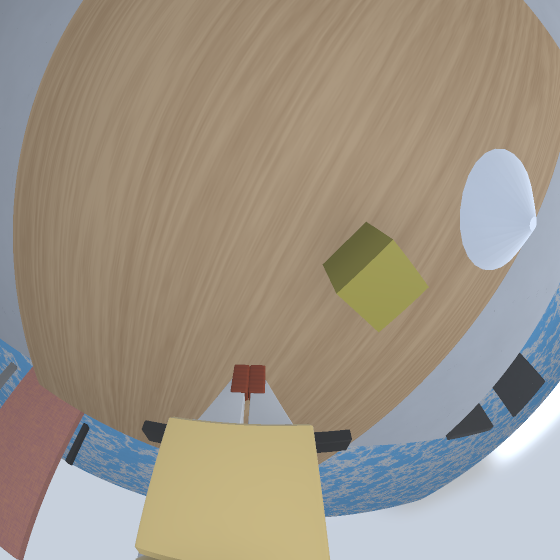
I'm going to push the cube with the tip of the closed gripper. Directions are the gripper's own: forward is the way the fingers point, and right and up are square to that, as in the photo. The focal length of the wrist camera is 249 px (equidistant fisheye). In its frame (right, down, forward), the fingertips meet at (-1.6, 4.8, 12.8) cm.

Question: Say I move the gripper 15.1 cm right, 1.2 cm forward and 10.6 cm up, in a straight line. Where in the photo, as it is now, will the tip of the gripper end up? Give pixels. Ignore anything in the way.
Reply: (508, 198)

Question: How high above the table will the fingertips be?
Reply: 1.2 cm

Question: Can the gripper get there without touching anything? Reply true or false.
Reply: false

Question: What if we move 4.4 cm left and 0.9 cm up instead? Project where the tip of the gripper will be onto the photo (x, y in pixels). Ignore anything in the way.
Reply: (169, 351)

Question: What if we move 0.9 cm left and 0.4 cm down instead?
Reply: (234, 373)

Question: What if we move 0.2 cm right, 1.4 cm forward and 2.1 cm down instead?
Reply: (255, 377)

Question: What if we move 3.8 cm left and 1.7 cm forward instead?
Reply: (190, 346)
